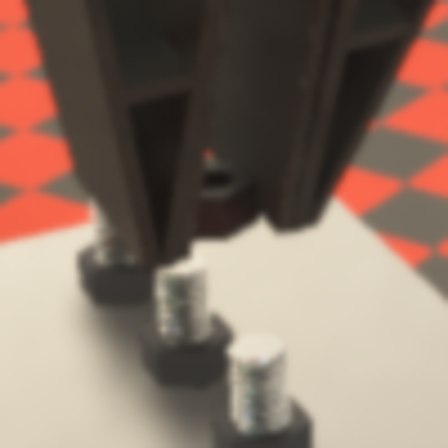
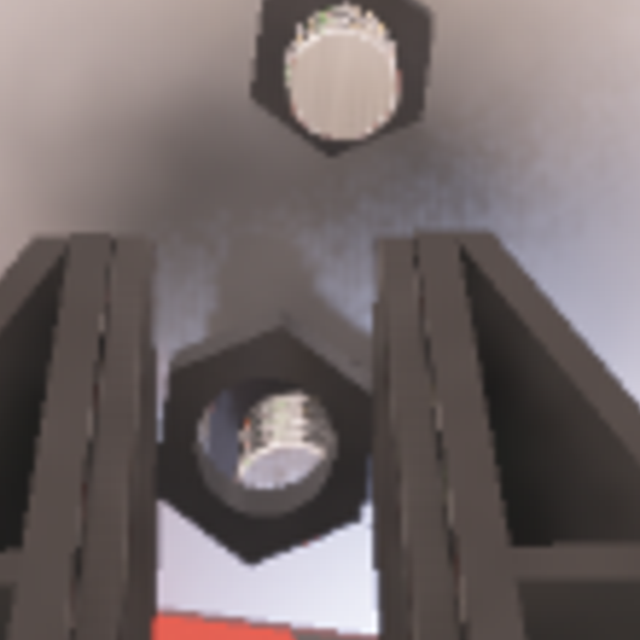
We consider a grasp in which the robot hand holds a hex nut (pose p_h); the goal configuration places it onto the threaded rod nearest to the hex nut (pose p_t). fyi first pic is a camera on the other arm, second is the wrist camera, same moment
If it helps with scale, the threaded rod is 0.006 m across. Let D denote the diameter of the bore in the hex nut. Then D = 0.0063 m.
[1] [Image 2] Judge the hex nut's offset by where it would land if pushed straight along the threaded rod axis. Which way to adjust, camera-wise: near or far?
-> Far.

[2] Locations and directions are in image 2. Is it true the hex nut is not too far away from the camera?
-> Yes

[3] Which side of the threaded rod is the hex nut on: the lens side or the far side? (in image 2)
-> the lens side

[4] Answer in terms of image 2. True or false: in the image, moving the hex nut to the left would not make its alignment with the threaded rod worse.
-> False

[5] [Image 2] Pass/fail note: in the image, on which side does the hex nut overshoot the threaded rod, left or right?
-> Left
